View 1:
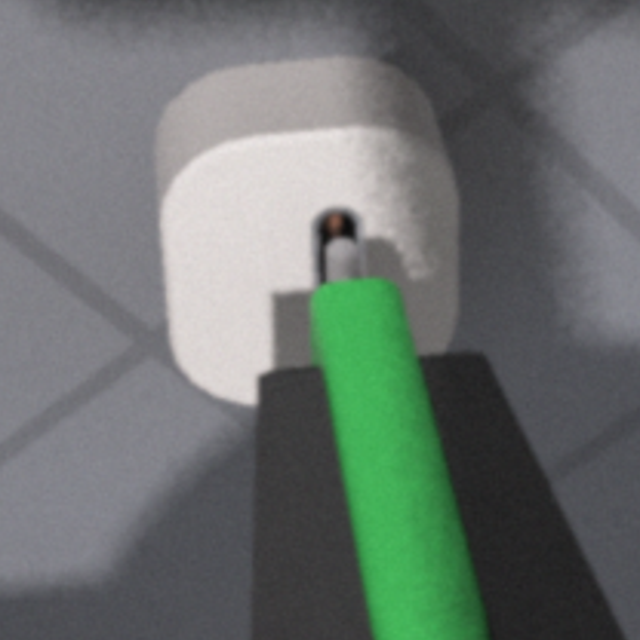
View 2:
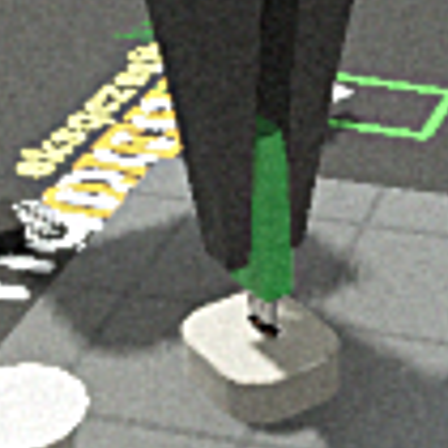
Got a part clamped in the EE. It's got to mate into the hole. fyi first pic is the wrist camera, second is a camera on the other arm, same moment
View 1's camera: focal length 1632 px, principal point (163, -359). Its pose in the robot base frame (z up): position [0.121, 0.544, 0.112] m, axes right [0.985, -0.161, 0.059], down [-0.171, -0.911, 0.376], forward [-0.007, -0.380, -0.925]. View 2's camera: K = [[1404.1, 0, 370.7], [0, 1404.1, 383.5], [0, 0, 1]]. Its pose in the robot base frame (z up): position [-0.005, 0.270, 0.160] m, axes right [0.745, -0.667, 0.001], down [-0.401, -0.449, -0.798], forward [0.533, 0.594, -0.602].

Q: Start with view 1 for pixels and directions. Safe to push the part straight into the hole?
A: Yes. It's lined up and straight, so slide it straight in.
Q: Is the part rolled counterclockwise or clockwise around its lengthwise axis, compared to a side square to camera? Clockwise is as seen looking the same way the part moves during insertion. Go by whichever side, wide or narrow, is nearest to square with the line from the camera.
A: Clockwise
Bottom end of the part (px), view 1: (341, 277)
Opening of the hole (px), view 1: (338, 255)
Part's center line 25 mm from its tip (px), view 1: (401, 556)
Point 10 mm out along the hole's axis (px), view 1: (359, 351)
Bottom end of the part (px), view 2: (262, 314)
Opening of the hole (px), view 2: (263, 325)
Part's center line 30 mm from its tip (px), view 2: (254, 172)
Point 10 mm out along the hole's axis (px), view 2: (261, 280)
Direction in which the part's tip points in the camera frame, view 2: [0.00, 0.80, 0.60]
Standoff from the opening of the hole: 2 mm
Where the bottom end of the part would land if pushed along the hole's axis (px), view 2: (263, 325)
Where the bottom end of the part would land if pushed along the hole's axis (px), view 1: (336, 255)
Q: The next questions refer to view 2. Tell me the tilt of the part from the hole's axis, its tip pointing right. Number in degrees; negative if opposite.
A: 0
